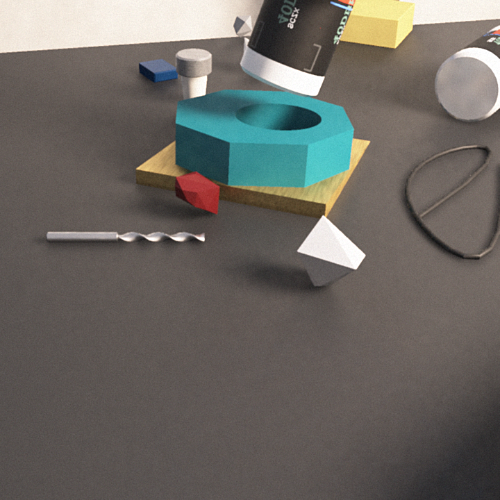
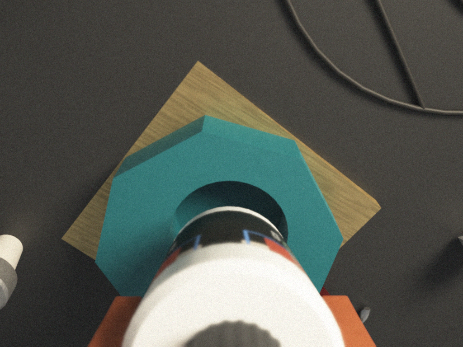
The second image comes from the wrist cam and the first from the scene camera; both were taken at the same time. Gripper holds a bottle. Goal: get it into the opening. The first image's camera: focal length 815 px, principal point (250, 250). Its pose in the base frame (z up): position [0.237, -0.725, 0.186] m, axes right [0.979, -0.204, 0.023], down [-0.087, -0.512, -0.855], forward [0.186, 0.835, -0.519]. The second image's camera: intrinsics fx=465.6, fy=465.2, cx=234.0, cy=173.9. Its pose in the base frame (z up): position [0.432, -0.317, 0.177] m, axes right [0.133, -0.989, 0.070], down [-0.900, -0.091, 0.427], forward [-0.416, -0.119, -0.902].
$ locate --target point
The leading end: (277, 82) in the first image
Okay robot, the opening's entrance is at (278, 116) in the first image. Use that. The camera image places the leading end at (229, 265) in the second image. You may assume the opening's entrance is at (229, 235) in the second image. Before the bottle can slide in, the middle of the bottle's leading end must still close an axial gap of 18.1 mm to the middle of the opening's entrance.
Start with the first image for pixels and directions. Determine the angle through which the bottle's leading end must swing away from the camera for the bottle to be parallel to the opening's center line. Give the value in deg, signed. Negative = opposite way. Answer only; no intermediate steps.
7
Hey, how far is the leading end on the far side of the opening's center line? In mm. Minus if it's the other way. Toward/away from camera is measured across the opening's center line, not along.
-1
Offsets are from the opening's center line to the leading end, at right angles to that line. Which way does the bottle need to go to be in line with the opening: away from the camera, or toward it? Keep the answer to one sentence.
It needs to go away from the camera.
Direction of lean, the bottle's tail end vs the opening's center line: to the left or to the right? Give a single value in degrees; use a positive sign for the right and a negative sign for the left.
18
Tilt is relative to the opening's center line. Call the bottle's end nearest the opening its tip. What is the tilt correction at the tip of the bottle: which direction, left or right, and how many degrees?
Right, 18°
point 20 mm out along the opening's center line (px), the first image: (280, 78)
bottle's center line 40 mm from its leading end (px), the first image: (307, 6)
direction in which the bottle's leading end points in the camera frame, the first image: [-0.36, 0.87, 0.34]
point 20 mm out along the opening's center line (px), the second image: (228, 264)
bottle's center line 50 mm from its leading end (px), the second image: (231, 318)
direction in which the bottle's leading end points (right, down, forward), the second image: [-0.02, -0.06, 1.00]
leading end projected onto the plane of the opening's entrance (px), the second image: (229, 239)
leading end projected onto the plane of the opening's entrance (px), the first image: (275, 116)
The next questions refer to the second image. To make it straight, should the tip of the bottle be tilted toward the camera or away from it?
The tip should be tilted 19° toward the camera.
